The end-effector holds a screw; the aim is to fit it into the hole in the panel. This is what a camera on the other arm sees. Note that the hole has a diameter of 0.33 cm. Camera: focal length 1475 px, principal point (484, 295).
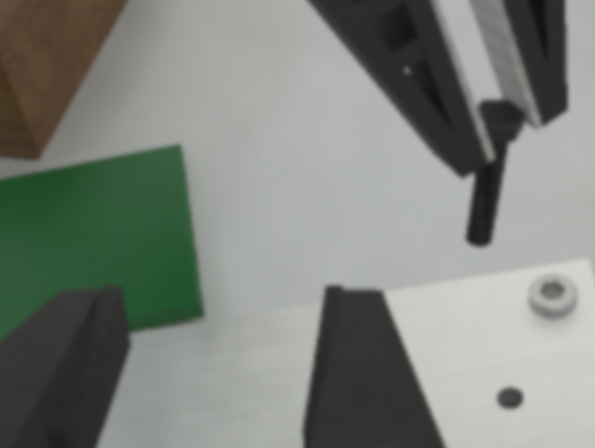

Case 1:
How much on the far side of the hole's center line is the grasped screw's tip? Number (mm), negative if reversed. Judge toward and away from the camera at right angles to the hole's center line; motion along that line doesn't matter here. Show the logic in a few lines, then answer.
Tip at (478, 239), hole at (510, 398)
Gap along the axis ≈ 23.5 mm
Pushed straight in, it lands at (490, 373)
Its miss has a component of 26.7 px away from the camera
Scale that way ≈ 7.05 px/mm
Offset = 26.7 / 7.05 = 3.8 mm
Answer: +3.8
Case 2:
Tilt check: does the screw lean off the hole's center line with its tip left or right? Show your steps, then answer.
Tip at (478, 239)
10 mm back along its center line: (491, 163)
If it were straight, that would be at (472, 172)
The difference has a component of 19.5 px right
At about 10.1 px/mm, that's 19.5 / 10.1 = 1.9 mm
Its top leans asin(1.9 / 10) = 11° that way, so its tip points left
Answer: left
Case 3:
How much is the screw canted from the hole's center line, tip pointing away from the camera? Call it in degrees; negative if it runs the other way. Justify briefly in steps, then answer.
If it were straight, the screw would be seen about 42° from end-on
It's seen about 50° from end-on
Its top leans 50 - 42 = 8° away from the camera, so its tip points toward the camera
Answer: -8
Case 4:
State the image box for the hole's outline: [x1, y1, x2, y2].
[495, 386, 524, 410]
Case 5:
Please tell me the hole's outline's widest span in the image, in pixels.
29 px
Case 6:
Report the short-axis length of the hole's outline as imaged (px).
23 px
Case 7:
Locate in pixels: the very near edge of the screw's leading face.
(479, 248)
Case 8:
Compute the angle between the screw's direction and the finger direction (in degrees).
23 degrees
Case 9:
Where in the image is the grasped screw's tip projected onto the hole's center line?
(499, 265)
